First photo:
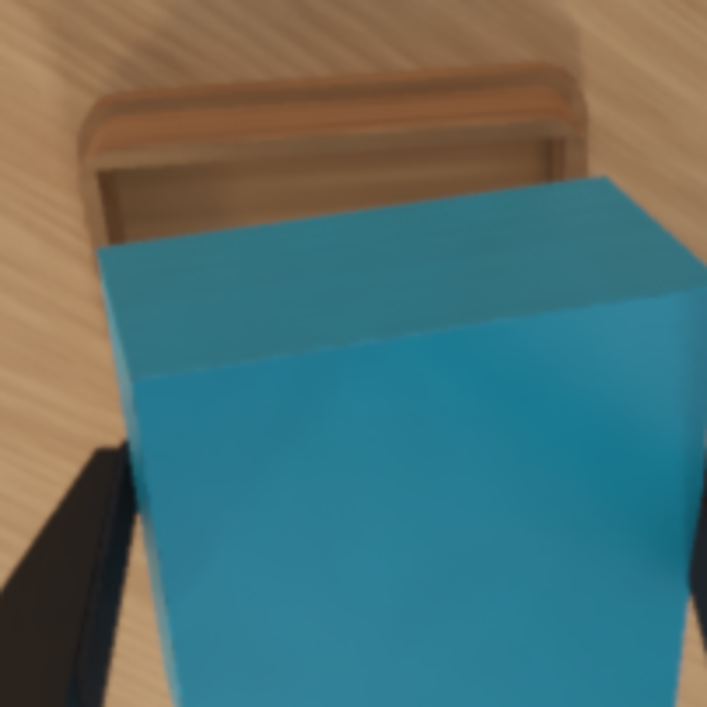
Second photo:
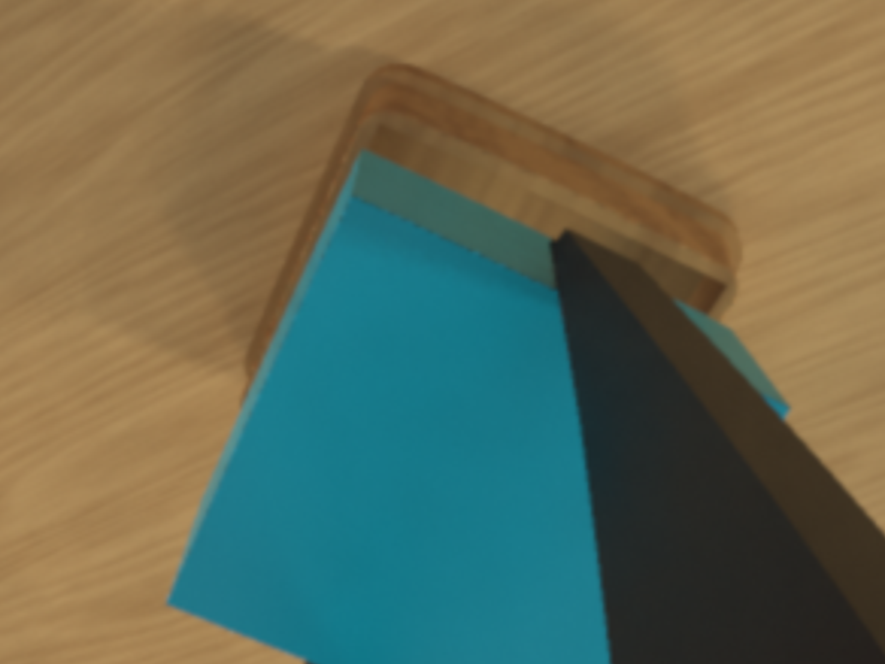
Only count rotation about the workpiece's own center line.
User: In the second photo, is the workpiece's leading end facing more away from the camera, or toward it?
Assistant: Away

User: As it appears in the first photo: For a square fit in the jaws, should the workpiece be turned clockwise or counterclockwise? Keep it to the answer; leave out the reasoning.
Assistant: Clockwise
